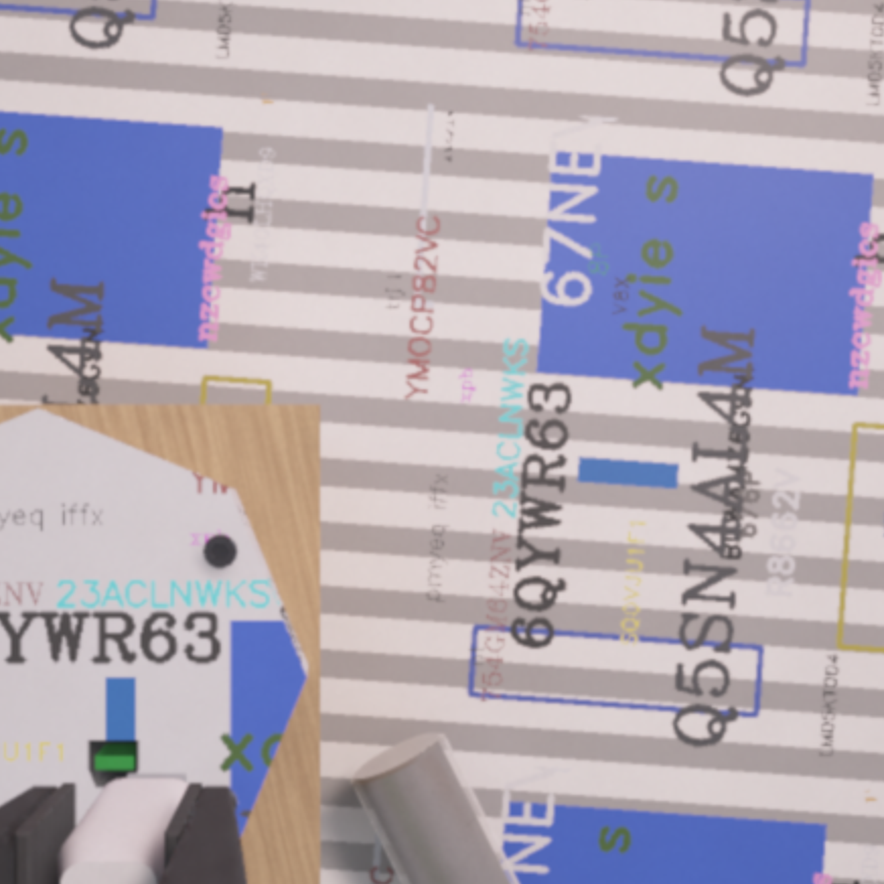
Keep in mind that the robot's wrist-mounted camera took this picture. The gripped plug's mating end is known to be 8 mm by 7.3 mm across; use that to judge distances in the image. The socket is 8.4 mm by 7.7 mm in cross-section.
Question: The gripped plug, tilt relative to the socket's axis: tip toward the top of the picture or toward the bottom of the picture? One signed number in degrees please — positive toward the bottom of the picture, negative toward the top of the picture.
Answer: +1

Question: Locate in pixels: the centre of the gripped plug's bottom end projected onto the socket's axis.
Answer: [80, 802]

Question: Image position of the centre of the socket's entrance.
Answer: [113, 763]

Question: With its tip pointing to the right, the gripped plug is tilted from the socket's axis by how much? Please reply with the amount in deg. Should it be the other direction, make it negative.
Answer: -2

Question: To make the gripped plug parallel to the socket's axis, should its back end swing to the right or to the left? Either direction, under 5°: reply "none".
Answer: none

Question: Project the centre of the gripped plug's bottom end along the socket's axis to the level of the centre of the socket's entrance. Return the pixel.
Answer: [180, 760]

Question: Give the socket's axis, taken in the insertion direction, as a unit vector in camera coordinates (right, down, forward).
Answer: [0.00, 0.00, 1.00]

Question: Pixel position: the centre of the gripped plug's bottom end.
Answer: [157, 798]

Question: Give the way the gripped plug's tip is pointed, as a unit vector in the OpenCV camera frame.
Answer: [-0.03, 0.01, 1.00]

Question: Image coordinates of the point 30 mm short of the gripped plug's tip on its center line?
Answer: [129, 858]
